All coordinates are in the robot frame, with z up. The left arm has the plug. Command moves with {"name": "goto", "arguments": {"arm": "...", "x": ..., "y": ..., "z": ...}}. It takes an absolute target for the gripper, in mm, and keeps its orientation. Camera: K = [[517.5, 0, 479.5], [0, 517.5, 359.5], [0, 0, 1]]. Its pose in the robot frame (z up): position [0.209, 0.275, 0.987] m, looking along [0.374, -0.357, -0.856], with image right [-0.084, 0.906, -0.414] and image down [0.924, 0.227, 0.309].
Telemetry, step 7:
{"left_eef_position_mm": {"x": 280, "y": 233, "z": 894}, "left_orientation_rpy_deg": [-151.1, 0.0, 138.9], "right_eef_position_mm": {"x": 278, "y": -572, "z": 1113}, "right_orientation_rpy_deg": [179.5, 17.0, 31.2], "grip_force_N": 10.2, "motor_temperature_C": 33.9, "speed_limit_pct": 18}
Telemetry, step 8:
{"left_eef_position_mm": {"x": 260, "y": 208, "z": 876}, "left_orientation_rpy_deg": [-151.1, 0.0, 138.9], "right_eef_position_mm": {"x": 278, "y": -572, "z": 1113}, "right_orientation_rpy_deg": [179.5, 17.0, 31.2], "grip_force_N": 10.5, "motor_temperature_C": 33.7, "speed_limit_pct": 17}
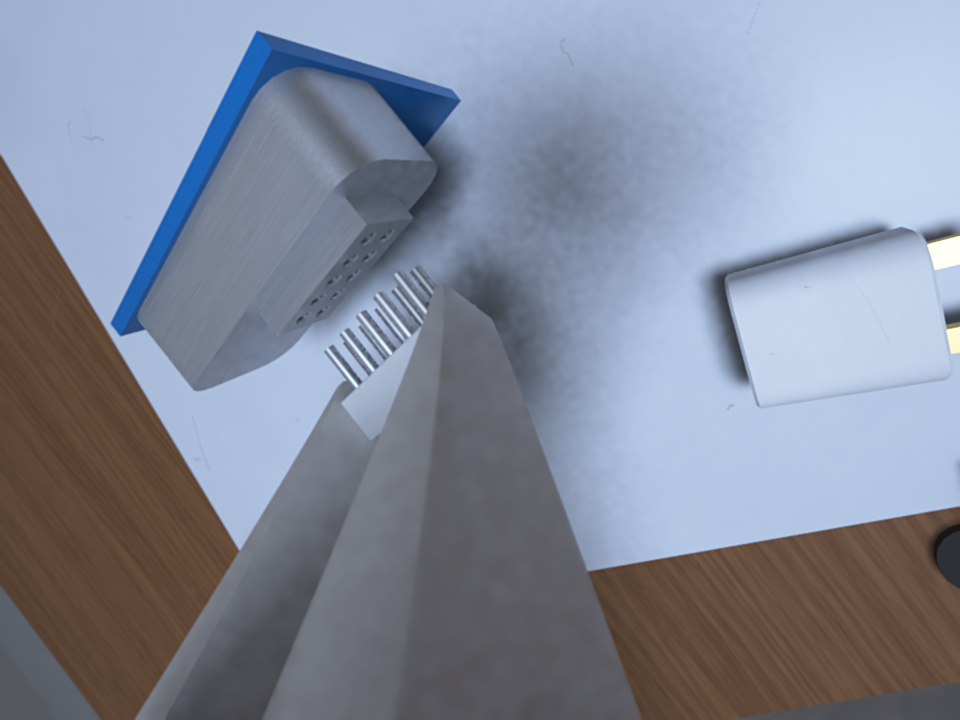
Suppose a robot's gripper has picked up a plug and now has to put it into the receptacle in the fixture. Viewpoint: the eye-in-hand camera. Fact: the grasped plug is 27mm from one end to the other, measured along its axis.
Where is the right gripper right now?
{"x": 278, "y": -572, "z": 1113}
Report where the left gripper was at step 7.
{"x": 280, "y": 233, "z": 894}
